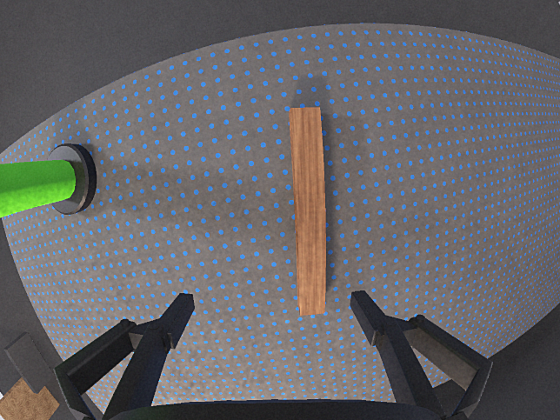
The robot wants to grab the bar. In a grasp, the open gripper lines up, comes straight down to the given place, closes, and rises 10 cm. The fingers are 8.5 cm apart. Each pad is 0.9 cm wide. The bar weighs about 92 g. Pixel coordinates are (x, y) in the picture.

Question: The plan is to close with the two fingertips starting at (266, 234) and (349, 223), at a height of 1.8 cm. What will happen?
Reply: It's held firmly, and lifts cleanly.
